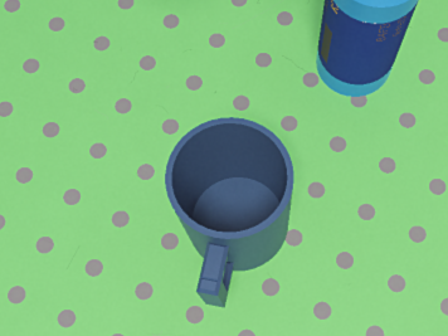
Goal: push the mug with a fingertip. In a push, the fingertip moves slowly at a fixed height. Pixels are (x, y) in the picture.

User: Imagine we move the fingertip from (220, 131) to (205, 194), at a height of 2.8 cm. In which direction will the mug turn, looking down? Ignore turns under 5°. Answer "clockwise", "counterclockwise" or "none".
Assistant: counterclockwise
